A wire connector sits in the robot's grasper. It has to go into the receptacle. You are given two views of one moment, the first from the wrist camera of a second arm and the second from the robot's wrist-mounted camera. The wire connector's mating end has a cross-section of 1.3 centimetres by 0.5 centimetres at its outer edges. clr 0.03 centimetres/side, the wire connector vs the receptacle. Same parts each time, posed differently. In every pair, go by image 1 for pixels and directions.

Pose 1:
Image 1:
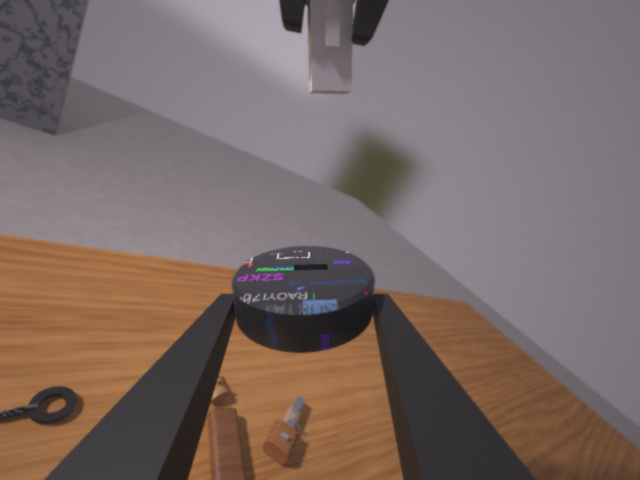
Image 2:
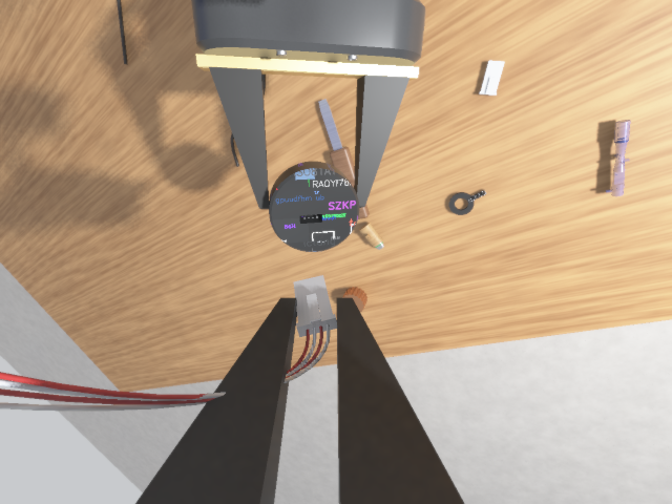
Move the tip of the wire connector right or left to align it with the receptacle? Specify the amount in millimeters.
Left, 7 mm
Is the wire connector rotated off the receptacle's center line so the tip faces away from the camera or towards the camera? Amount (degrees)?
Towards, 2.2 deg
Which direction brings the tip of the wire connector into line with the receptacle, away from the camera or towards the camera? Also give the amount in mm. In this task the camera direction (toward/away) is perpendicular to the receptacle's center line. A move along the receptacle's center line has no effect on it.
Towards, 1 mm
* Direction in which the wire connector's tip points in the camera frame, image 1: [0.02, 0.95, 0.32]
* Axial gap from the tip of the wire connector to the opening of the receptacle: 63 mm

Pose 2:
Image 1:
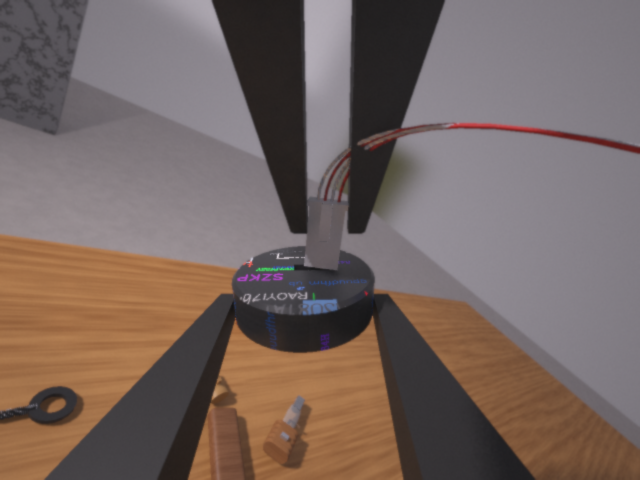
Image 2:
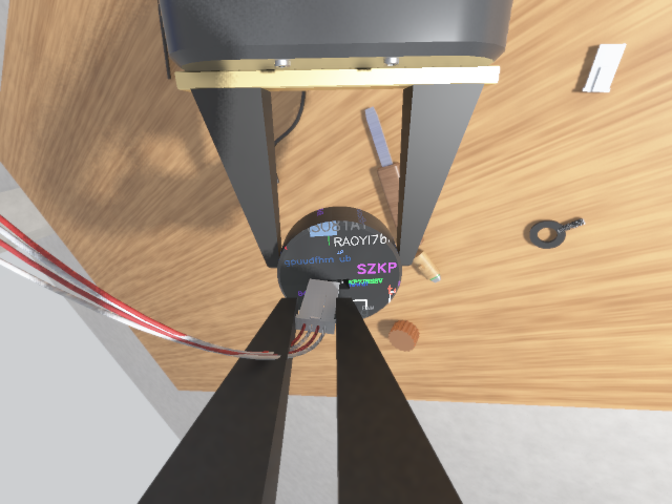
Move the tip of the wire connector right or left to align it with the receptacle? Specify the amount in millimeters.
Left, 4 mm
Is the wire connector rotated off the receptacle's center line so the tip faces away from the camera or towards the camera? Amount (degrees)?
Away, 3.4 deg
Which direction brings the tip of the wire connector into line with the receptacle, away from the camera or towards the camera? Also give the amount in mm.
Away, 1 mm
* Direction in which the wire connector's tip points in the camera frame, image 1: [-0.10, 0.91, 0.40]
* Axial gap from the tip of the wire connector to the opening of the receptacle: 1 mm

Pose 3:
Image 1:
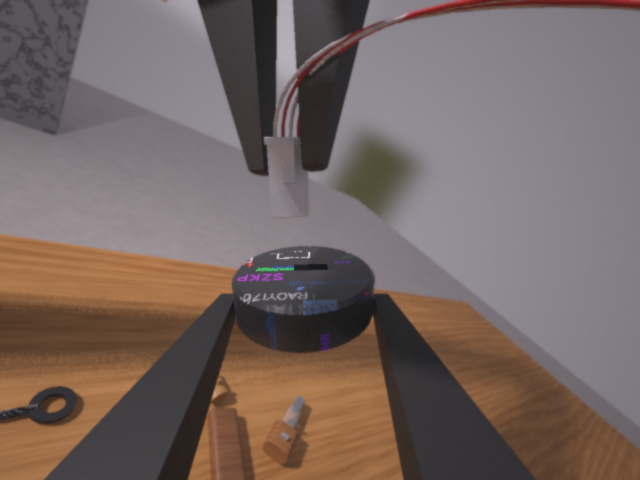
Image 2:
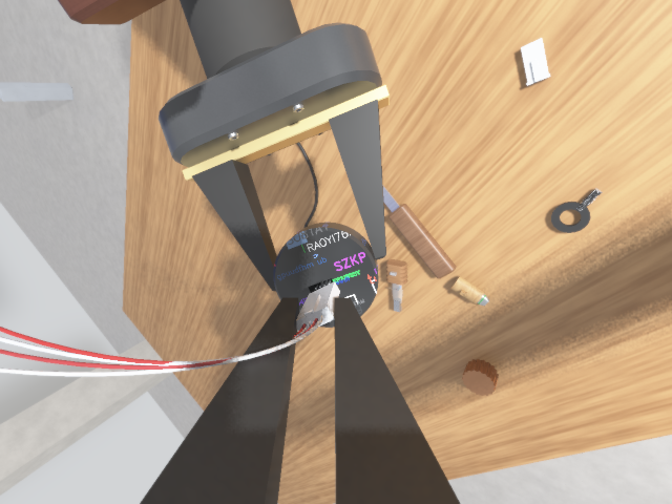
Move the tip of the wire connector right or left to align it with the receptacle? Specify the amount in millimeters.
Right, 7 mm
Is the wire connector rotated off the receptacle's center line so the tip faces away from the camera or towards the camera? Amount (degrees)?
0.0 deg
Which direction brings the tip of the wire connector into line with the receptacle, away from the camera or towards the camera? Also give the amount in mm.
Away, 4 mm
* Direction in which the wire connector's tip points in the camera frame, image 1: [0.01, 0.94, 0.35]
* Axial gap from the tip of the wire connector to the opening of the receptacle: 23 mm

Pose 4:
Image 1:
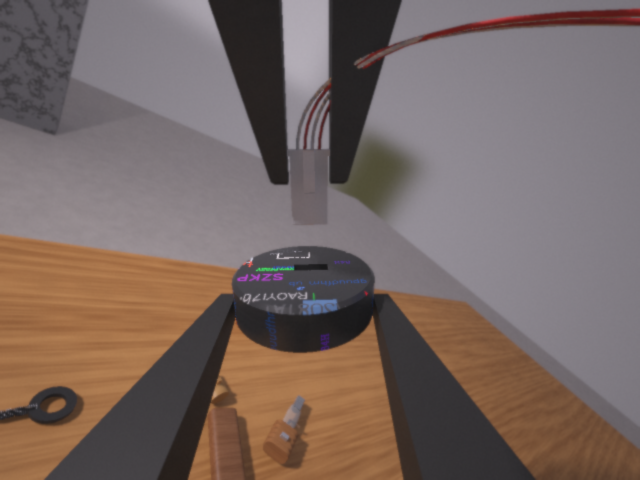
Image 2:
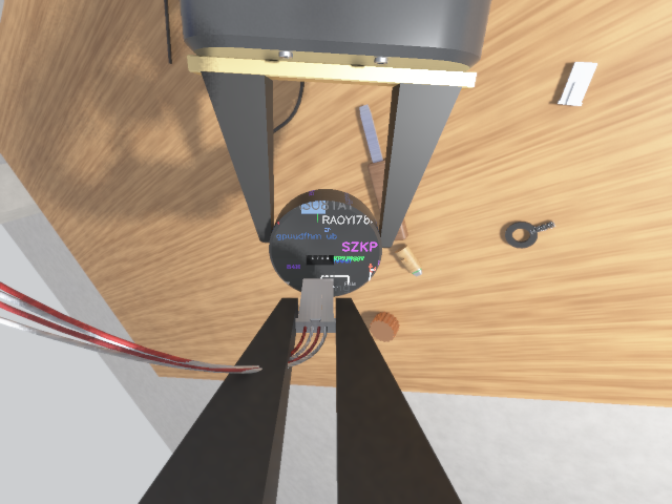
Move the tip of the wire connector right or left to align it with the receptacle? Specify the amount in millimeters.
0 mm
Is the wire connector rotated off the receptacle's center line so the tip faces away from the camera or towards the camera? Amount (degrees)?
0.0 deg
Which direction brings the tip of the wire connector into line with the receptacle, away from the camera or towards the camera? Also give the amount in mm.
0 mm
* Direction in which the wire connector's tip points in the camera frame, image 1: [0.01, 0.94, 0.35]
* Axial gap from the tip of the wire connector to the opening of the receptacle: 18 mm

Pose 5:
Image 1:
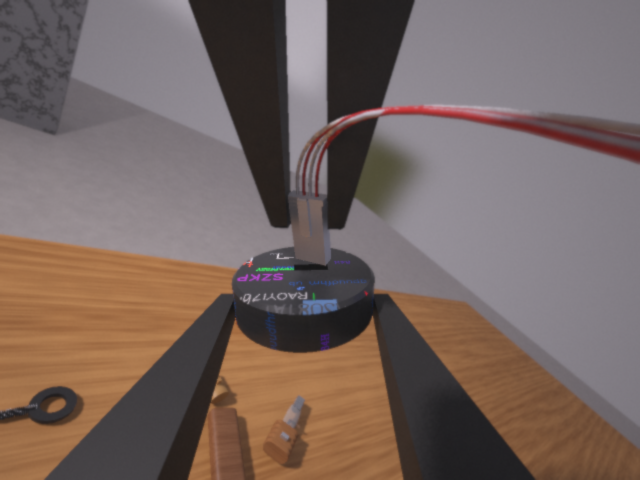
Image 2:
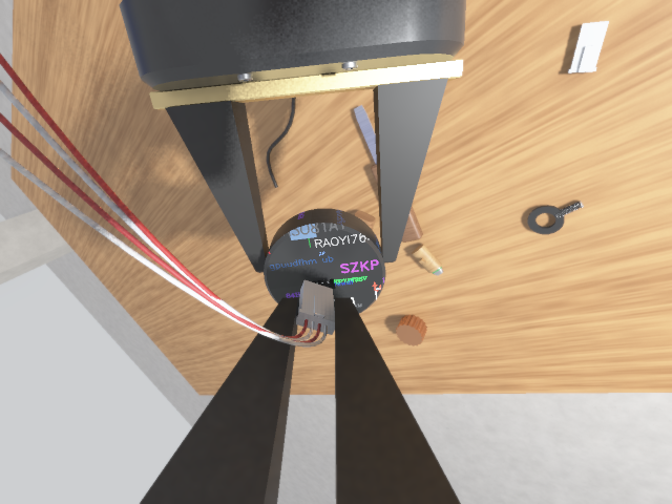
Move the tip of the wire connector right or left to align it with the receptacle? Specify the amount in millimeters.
Left, 1 mm
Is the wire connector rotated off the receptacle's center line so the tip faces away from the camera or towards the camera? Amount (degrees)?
Away, 9.8 deg
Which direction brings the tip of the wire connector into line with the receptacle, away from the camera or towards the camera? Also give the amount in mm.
Away, 1 mm
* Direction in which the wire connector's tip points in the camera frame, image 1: [0.07, 0.86, 0.51]
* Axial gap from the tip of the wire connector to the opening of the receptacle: 4 mm
